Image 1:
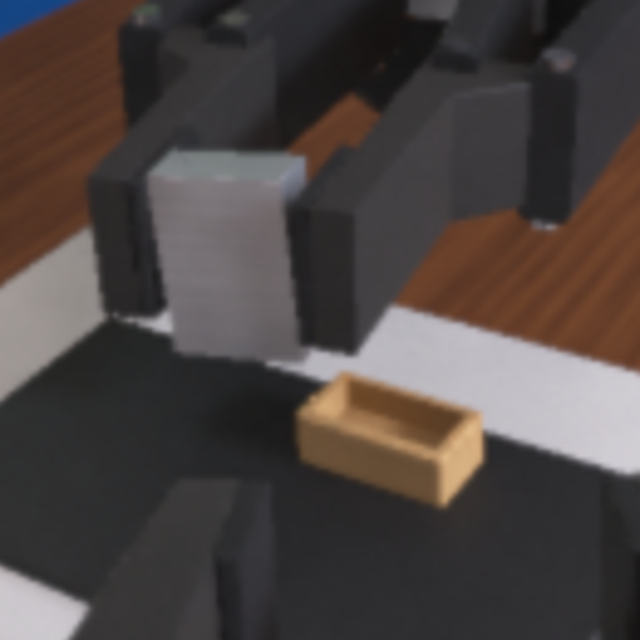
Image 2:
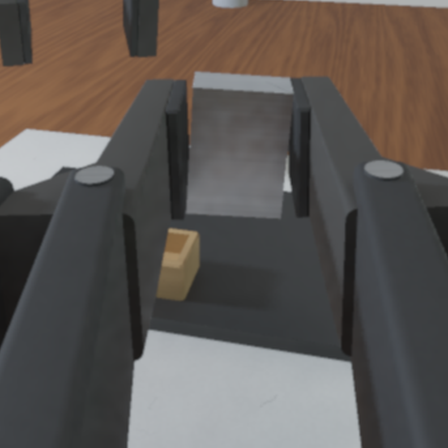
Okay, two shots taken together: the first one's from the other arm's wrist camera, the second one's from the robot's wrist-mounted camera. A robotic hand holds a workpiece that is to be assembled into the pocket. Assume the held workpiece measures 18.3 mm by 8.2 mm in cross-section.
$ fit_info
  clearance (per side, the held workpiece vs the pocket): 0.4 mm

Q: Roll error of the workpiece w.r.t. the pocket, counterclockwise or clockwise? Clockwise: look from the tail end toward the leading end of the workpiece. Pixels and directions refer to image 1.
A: counterclockwise
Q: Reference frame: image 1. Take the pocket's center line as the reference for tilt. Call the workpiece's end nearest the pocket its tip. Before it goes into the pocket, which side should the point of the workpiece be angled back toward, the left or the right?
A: It should be angled back toward the left.
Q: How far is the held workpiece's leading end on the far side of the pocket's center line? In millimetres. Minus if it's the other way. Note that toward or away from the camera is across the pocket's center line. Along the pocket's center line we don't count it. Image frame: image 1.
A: 7
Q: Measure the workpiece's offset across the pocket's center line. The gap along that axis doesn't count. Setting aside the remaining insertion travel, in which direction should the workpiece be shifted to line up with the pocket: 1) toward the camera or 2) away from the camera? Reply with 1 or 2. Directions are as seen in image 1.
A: 1
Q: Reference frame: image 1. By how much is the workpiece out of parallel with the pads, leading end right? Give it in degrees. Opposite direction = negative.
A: 5
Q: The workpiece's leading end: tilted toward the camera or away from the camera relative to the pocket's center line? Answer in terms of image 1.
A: toward
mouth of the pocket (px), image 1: (389, 412)
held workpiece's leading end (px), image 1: (249, 343)
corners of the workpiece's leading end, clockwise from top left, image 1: (200, 322), (324, 334), (302, 365), (176, 353)
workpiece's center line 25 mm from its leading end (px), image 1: (225, 174)
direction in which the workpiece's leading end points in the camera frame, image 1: [0.05, 0.83, 0.56]
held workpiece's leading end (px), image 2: (233, 204)
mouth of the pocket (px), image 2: (138, 241)
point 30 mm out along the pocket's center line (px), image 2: (132, 102)
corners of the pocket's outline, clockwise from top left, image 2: (103, 223), (189, 234), (176, 260), (84, 247)
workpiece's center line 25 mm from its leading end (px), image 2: (242, 88)
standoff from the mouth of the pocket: 8 mm
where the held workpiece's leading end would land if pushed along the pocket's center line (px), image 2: (233, 240)
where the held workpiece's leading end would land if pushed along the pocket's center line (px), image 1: (254, 392)
